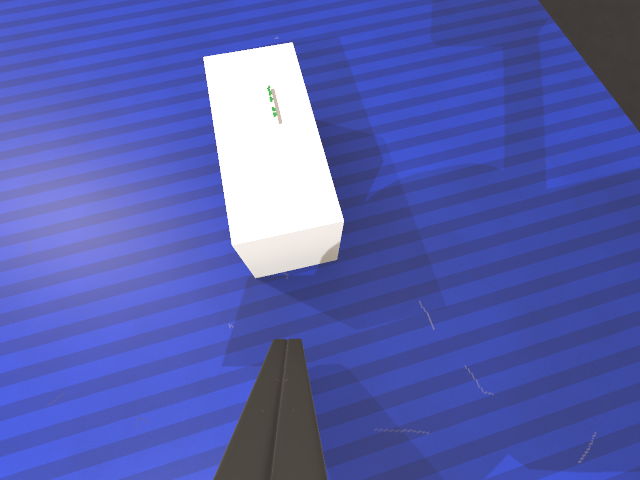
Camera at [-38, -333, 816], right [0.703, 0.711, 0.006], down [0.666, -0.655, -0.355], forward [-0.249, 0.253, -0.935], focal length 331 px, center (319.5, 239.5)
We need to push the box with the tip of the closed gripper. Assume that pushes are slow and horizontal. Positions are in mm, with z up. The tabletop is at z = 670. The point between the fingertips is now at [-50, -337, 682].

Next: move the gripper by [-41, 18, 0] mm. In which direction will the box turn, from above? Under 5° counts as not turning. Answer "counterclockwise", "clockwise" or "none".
clockwise
